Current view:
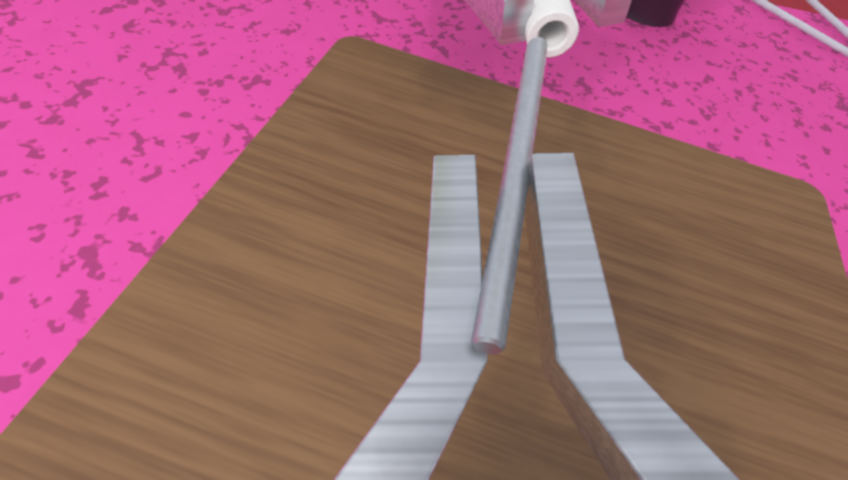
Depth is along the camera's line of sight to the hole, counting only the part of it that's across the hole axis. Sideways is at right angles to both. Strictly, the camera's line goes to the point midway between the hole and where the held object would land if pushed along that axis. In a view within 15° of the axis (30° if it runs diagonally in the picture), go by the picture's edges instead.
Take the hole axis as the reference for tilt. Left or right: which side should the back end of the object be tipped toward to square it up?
Right

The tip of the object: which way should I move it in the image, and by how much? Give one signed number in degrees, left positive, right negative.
12°

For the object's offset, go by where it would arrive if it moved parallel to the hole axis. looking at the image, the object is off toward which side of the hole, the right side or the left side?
the left side

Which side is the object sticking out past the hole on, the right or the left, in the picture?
left

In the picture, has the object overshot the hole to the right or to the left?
It has overshot to the left.

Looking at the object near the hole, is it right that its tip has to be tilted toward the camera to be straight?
Yes

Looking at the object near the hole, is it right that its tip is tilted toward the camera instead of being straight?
No

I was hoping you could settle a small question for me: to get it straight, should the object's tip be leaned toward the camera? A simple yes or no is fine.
Yes
